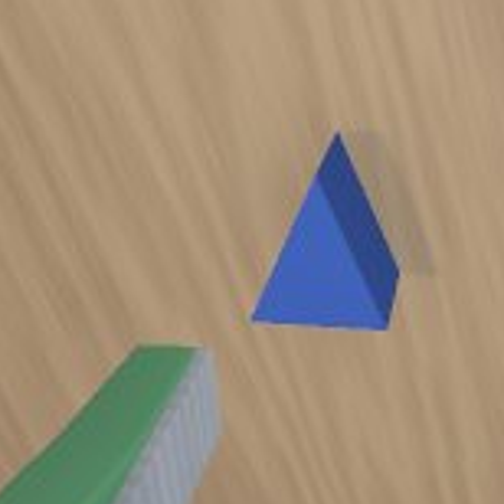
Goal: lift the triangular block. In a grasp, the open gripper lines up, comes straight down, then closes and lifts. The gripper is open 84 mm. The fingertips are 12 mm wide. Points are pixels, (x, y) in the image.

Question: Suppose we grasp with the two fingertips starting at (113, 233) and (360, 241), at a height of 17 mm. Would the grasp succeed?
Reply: No
